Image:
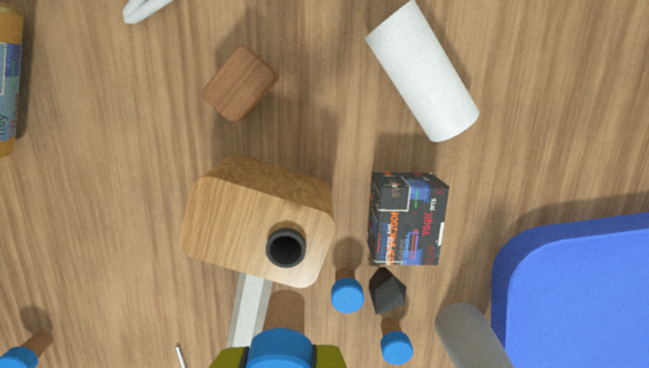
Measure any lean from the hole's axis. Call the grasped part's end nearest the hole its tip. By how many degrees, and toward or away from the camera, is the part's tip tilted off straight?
17.1 degrees, toward the camera.

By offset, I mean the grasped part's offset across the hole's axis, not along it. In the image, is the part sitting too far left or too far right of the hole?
Right

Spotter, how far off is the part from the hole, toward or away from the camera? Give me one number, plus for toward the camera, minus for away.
-2.8 mm
